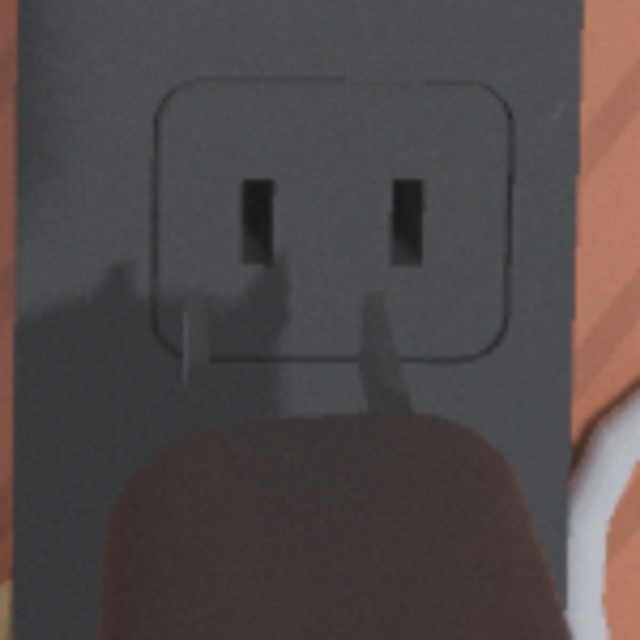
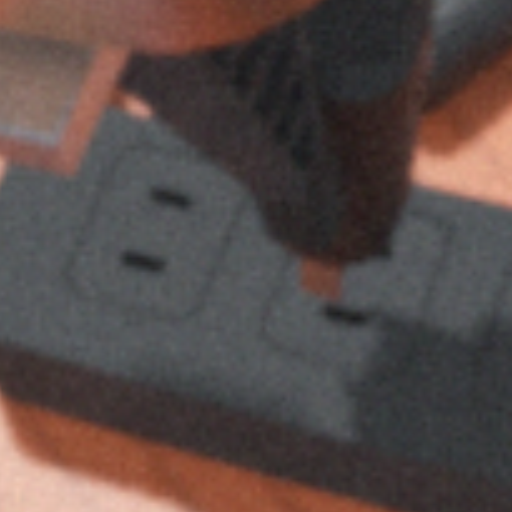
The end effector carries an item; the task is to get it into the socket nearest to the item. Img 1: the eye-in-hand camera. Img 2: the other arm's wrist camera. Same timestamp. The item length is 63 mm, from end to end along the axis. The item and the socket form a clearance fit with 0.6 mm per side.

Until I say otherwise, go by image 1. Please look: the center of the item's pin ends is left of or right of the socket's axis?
Left
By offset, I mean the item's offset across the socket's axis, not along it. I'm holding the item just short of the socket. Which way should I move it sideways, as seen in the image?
Right.
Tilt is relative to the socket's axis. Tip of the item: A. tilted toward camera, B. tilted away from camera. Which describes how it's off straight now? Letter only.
A
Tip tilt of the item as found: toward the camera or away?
As found, the tip is tilted 7° toward the camera.
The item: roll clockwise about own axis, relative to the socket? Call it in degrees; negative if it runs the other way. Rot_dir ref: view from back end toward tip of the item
-1
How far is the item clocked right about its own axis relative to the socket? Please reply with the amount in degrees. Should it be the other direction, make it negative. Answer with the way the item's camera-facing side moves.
-1
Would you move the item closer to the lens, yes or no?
No
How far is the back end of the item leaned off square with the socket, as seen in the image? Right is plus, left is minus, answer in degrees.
3°
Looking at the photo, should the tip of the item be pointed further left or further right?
It should be pointed further right.
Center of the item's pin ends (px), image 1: (282, 331)
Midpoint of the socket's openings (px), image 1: (332, 222)
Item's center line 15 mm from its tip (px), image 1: (308, 505)
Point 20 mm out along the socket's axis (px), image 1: (356, 370)
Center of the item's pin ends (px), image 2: (335, 259)
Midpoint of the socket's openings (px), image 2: (356, 282)
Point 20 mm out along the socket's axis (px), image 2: (345, 219)
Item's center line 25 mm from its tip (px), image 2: (341, 169)
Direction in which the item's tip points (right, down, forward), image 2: [-0.09, 0.55, 0.83]
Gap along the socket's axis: 16.0 mm
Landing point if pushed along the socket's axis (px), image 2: (345, 307)
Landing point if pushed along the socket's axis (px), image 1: (273, 218)
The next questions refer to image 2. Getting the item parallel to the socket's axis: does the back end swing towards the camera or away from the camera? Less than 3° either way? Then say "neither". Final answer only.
neither
